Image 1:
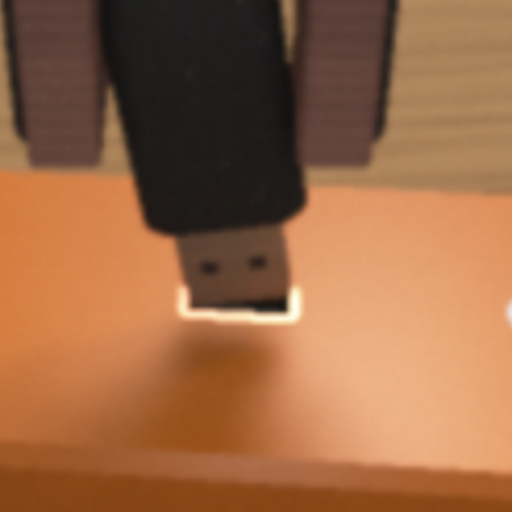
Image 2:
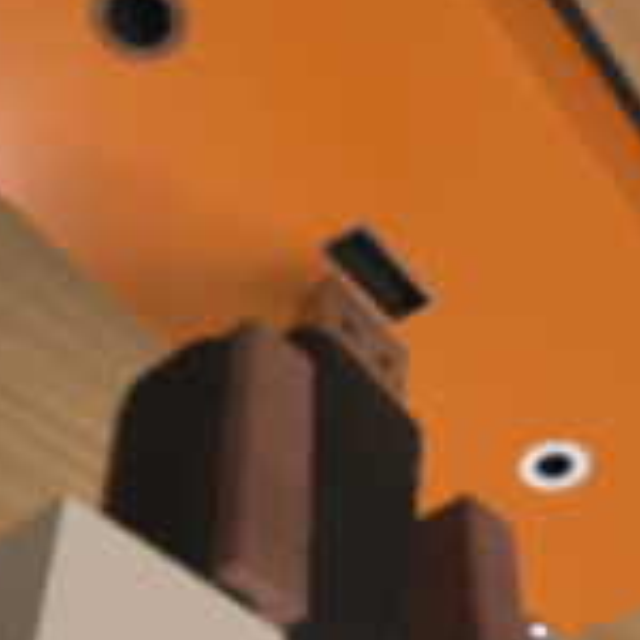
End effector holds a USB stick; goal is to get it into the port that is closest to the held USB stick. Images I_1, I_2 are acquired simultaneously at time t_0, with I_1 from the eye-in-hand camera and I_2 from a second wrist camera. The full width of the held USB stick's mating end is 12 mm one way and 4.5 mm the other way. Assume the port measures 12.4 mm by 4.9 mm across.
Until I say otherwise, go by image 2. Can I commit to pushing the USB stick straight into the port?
No. Tilt the USB stick's tail end 5° right and 7° to the far side, pivoting on its tip. Turn it 4° clockwise, as seen from its tail end. Shift the USB stick 2.4 mm right and 2.0 mm to the near side. Then slide it straight in.
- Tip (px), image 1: [240, 288]
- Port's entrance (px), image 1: [238, 300]
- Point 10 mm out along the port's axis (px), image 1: [240, 236]
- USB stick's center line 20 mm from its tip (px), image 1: [214, 150]
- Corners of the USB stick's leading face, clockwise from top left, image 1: [188, 281], [291, 269], [293, 296], [188, 308]
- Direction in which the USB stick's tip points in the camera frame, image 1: [0.15, 0.79, 0.59]
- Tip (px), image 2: [354, 322]
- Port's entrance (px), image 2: [378, 275]
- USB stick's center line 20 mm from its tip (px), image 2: [334, 452]
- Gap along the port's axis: 4.8 mm
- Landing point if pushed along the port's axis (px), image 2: [354, 291]
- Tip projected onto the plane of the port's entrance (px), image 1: [239, 318]
